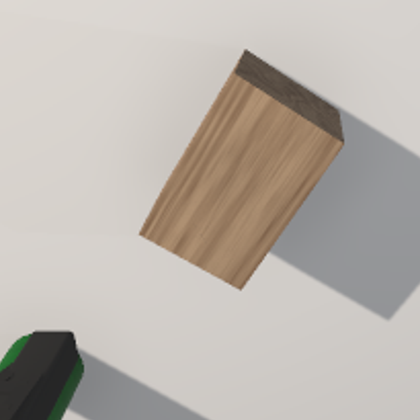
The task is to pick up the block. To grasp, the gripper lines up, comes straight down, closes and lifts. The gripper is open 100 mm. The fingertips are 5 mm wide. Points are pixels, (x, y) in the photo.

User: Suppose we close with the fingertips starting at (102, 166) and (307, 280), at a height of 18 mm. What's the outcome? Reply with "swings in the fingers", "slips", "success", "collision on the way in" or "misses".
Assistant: success
